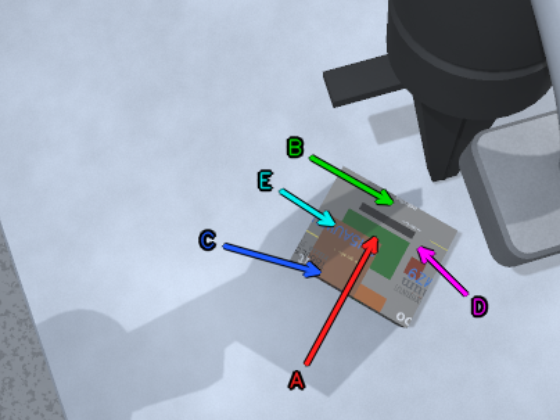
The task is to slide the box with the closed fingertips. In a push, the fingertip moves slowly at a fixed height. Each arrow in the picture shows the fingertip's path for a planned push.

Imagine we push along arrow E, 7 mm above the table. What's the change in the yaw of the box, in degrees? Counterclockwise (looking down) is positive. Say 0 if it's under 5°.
0
